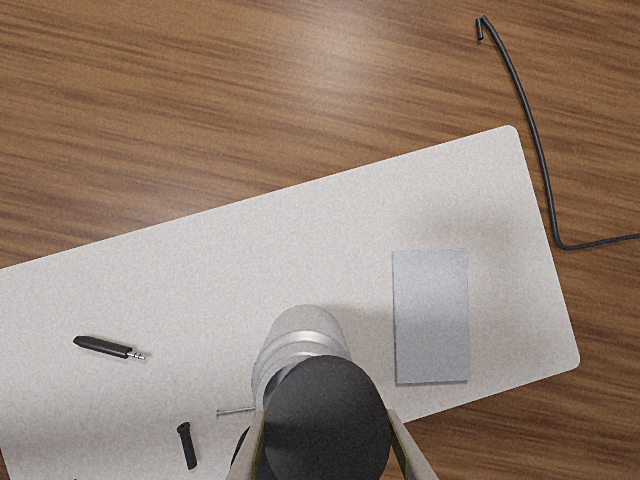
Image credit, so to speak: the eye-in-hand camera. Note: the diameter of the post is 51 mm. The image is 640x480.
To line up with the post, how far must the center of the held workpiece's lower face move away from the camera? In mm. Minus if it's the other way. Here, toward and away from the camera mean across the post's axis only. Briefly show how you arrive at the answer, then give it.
Leading end at x=327, y=415, post at x=303, y=401
Gap along the axis ≈ 7.8 mm
Pushed straight on, it lands at x=326, y=404
Its miss has a component of 4.2 px further from the camera
Scale that way ≈ 1.91 px/mm
Offset = 4.2 / 1.91 = 2.2 mm
Answer: -2.2

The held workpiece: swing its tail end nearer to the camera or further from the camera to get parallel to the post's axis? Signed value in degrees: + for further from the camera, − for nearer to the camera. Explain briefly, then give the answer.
If it were straight, the held workpiece would be seen about 35° from end-on
It's seen about 22° from end-on
Its tail end leans 35 - 22 = 13° nearer to the camera, so its leading end points further from the camera
Answer: 13
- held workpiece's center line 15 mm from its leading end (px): x=326, y=430
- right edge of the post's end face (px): x=349, y=399
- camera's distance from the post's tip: 15.8 cm
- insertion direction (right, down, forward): [-0.03, -0.01, 1.00]
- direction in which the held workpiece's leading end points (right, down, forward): [0.05, 0.22, 0.97]
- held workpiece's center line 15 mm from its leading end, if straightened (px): x=329, y=439
